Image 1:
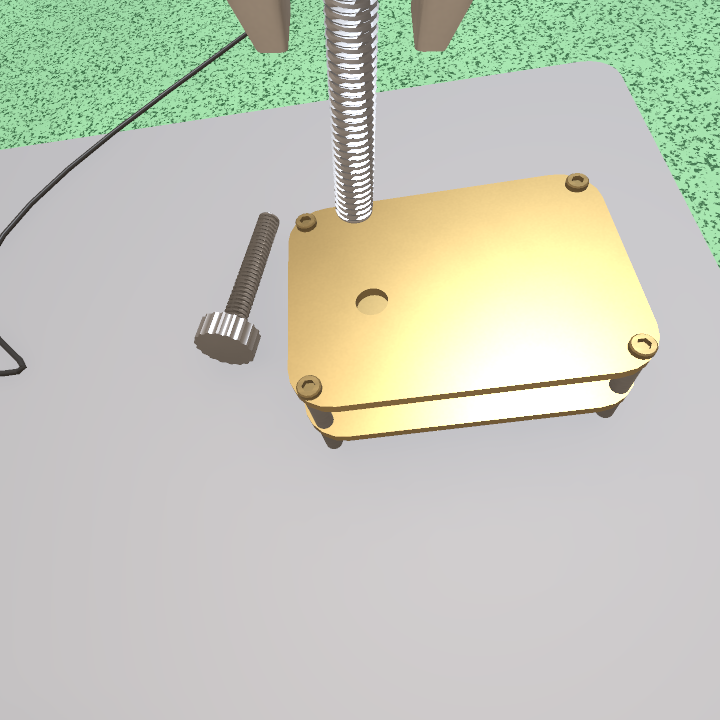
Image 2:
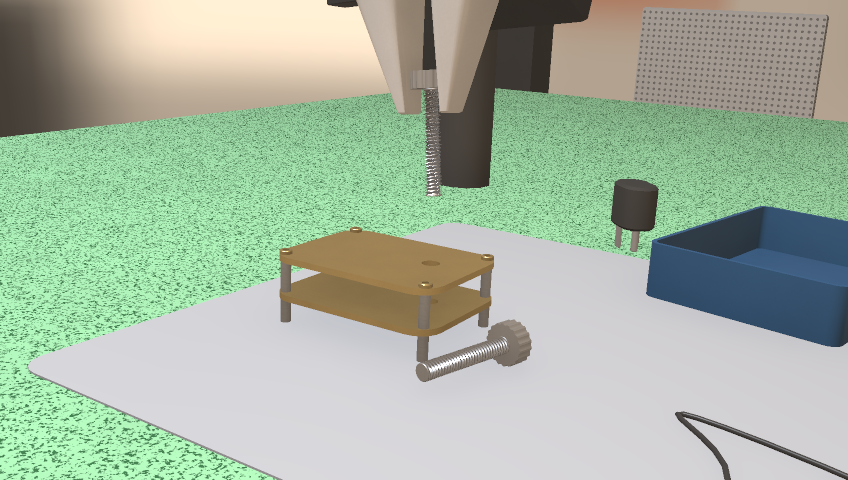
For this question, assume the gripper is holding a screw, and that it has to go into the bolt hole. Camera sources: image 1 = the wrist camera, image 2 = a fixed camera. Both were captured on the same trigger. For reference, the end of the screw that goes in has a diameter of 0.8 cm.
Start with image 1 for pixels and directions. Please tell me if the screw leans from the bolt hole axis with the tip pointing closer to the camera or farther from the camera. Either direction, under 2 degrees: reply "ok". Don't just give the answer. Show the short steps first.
If it were straight, the screw would be seen about 47° from end-on
It's seen about 42° from end-on
Its rear end leans 47 - 42 = 5° closer to the camera, so its tip points farther from the camera
Answer: Farther

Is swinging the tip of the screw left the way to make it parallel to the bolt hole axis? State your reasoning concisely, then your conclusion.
Tip at [354, 210]
30 mm back along its center line: [352, 79]
If it were straight, that would be at [327, 72]
The difference has a component of 22.8 px right
At about 6.24 px/mm, that's 22.8 / 6.24 = 3.7 mm
Its rear end leans asin(3.7 / 30) = 7° that way, so its tip points left
Answer: No

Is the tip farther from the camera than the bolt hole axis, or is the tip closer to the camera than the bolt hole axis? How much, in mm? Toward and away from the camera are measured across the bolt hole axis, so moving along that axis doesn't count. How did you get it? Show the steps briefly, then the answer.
Image 1: tip at [354, 210], bolt hole at [371, 301]
Image 2: tip at [433, 195], bolt hole at [430, 263]
Let g be the gap along the axis, d the offset away from image 1's camera, and s the offset to the right in image 1
s ≈ 0.0 mm
In image 1 it looks 19.5 mm out along the axis: 0.6 g + 0.8 d = 19.5
In image 2 it looks 30.5 mm out along the axis: 0.96 g - 0.25 d + 0.13 s = 30.5
Solving: g = 31.9 mm, d = 0.5 mm
Answer: Farther, 0.5 mm
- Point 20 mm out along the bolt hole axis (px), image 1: [361, 249]
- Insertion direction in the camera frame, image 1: [0.13, 0.50, 0.85]
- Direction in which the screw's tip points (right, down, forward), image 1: [-0.01, 0.44, 0.90]
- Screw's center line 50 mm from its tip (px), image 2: [431, 83]
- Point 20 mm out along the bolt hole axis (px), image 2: [432, 221]
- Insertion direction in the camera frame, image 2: [-0.04, 0.97, 0.26]
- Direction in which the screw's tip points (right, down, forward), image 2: [0.02, 0.99, 0.12]
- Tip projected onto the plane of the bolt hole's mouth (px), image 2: [430, 263]
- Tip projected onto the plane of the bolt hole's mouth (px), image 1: [371, 300]
